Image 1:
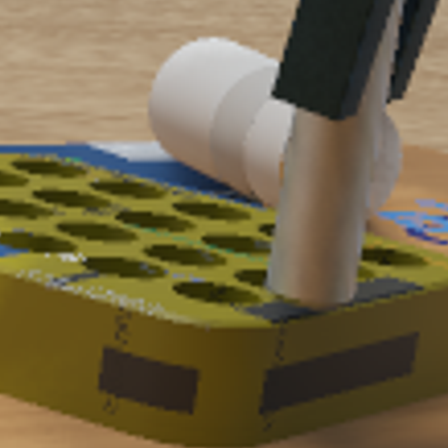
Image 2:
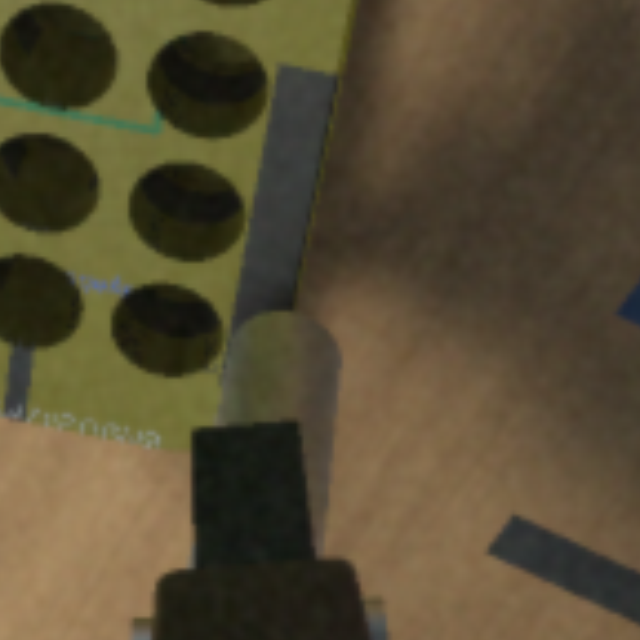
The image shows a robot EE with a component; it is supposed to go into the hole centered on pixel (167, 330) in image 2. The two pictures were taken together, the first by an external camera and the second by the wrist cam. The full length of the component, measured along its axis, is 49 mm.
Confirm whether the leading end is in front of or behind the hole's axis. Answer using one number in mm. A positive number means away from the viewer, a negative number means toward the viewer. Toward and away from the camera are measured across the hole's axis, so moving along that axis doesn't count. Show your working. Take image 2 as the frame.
Image 2: leading end at [286, 350], hole at [167, 330]
Image 1: leading end at [308, 299], hole at [216, 293]
Let g be the gap along the axis, d the offset away from image 2's camera, and s the offset to the right in image 2
s ≈ 12.9 mm
In image 2 it looks -1.0 mm out along the axis: 0.64 g + 0.77 d - 0.04 s = -1.0
In image 1 it looks 0.9 mm out along the axis: 0.98 g - 0.19 d - 0.11 s = 0.9
Solving: g = 1.9 mm, d = -2.2 mm
Answer: -2.2
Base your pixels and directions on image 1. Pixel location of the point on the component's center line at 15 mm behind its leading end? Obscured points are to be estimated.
[326, 189]
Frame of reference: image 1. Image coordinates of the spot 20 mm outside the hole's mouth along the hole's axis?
[239, 148]
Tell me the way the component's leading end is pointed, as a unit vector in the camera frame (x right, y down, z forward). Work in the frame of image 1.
[-0.10, 0.94, 0.33]
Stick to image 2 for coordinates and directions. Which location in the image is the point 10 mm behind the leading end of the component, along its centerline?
[276, 416]
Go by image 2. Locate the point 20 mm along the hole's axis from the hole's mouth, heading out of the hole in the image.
[134, 464]
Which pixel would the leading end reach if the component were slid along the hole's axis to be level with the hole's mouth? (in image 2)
[288, 338]
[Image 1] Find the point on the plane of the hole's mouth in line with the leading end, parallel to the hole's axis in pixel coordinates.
[305, 314]
